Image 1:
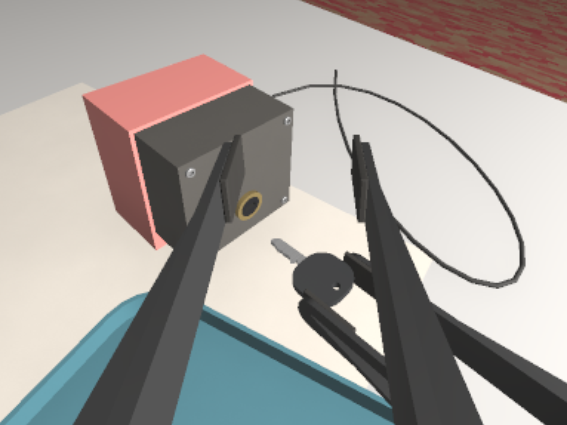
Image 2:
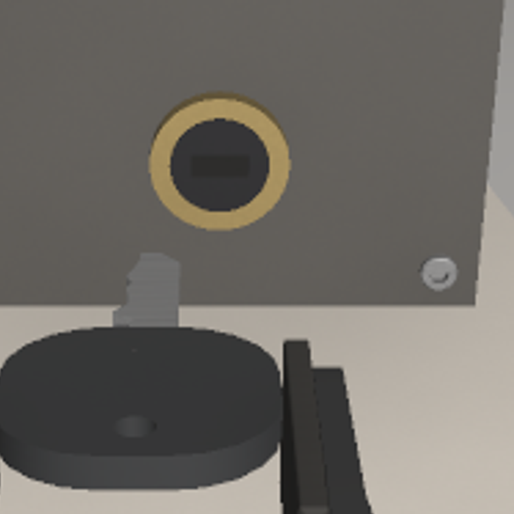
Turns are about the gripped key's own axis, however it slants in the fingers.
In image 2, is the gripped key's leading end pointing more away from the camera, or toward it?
Away
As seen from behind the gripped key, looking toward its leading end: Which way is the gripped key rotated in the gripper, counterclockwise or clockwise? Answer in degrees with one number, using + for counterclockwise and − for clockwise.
0
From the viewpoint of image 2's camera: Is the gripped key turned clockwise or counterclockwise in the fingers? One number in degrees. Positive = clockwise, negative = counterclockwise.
0
